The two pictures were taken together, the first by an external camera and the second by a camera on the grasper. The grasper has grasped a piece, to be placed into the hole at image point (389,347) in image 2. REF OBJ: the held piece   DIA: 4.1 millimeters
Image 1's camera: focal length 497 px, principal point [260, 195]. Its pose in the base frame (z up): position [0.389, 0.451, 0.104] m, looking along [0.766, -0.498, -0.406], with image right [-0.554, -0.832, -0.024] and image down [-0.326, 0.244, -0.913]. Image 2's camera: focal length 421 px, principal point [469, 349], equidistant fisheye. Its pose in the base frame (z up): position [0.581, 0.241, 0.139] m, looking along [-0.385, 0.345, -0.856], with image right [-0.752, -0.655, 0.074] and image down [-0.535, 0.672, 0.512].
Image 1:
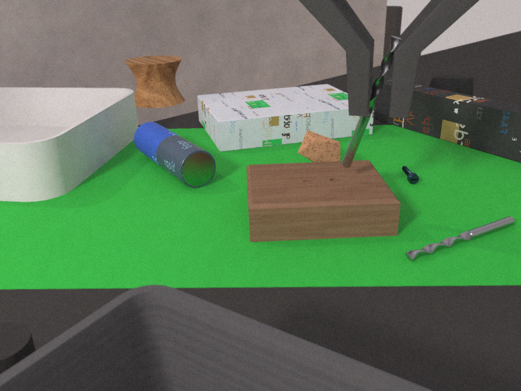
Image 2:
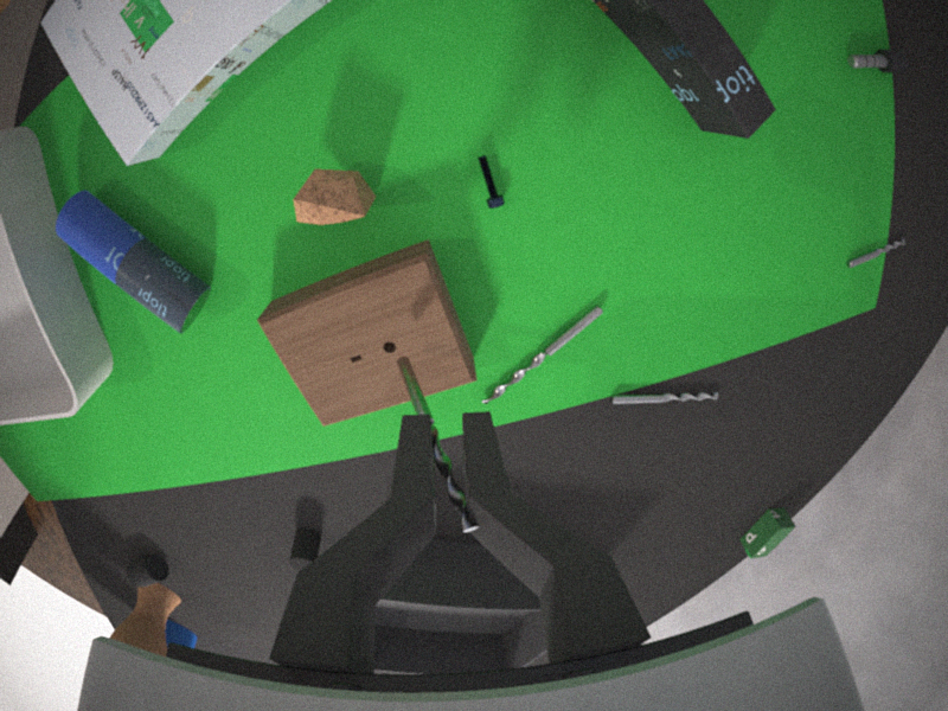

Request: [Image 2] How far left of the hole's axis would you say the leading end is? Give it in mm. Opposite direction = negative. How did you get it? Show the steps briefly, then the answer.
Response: Leading end at [402, 360], hole at [389, 347]
Gap along the axis ≈ 7.6 mm
Pushed straight in, it lands at [404, 348]
Its miss has a component of 14.6 px right
Scale that way ≈ 2.98 px/mm
Offset = 14.6 / 2.98 = 4.9 mm
So: -4.9

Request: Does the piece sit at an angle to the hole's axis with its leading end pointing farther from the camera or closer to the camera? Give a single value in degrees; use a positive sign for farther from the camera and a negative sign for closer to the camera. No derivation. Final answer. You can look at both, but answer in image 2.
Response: -8

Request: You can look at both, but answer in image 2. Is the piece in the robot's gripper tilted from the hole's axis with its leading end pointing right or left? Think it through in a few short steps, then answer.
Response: Leading end at [402, 360]
50 mm back along its center line: [456, 493]
If it were straight, that would be at [391, 479]
The difference has a component of 69.1 px right
At about 4.24 px/mm, that's 69.1 / 4.24 = 16.3 mm
Its rear end leans asin(16.3 / 50) = 19° that way, so its leading end points left
So: Left
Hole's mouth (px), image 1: [334, 179]
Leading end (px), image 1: [345, 165]
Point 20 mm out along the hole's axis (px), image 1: [336, 138]
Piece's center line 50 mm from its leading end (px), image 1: [386, 63]
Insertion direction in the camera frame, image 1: [0.02, 0.91, 0.41]
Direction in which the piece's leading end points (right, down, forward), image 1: [-0.21, 0.75, 0.62]
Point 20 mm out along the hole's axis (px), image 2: [383, 382]
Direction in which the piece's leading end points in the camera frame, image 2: [-0.36, -0.63, 0.69]
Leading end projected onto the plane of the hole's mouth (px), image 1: [345, 181]
